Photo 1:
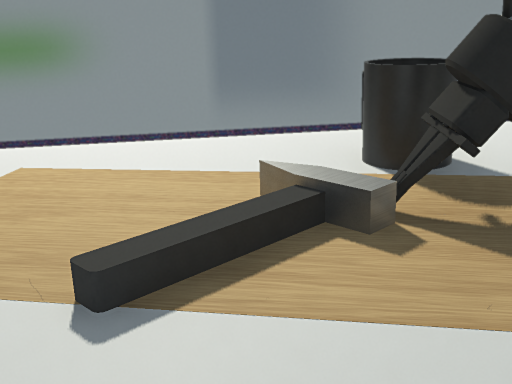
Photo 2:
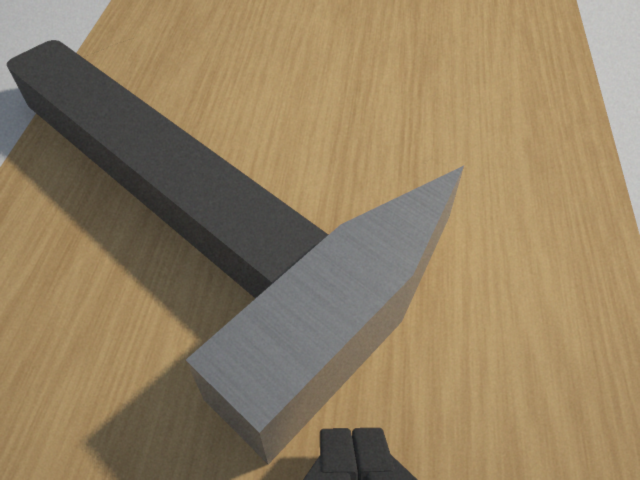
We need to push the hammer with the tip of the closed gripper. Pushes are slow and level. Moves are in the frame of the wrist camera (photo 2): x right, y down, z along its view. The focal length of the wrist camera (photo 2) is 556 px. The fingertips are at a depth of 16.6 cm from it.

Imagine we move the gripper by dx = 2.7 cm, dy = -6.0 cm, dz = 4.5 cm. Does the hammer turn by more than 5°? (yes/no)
yes

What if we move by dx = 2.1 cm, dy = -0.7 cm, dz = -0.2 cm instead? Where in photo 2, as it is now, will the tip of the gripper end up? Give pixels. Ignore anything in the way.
(422, 422)

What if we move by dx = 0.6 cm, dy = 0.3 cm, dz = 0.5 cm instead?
(371, 448)
